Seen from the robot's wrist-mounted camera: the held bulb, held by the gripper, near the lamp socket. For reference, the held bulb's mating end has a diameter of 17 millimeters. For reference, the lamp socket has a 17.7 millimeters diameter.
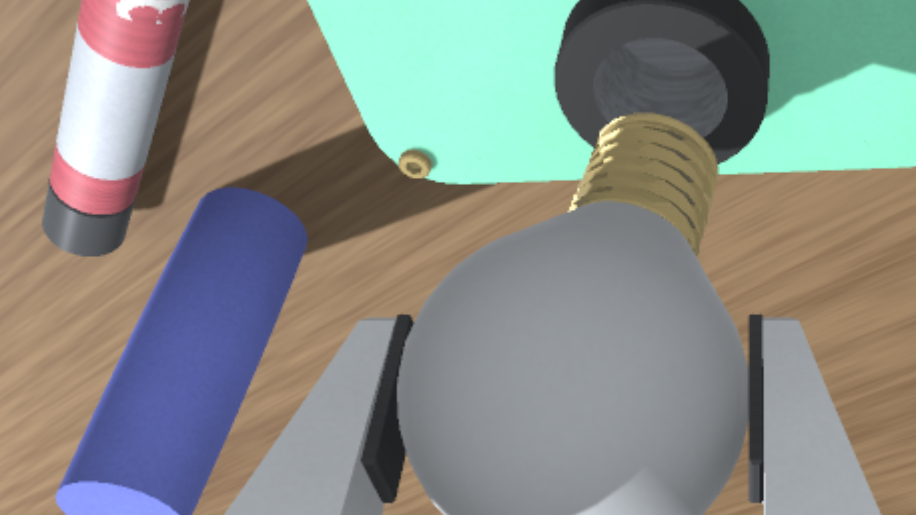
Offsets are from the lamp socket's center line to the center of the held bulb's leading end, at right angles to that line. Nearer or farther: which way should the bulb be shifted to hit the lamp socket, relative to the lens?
Nearer

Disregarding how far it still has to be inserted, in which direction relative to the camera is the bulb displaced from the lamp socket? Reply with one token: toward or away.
away

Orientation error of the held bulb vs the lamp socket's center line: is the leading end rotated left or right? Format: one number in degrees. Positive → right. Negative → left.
7

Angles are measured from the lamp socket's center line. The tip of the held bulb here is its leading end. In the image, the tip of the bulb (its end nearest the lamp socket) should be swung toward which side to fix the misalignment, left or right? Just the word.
left

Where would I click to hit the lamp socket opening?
(660, 95)

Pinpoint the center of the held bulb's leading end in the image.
(658, 160)

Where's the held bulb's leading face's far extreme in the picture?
(651, 201)

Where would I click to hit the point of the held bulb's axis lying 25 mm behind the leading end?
(610, 301)

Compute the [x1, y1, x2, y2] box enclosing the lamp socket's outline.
[593, 38, 727, 146]

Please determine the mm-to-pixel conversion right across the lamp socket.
7.6

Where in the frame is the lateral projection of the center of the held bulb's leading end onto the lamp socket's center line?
(654, 132)

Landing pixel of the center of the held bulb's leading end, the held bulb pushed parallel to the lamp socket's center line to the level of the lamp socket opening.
(664, 123)

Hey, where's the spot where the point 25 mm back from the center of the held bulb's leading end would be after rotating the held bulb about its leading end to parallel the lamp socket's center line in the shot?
(635, 304)

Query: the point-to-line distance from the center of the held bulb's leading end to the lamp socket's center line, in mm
4.7 mm
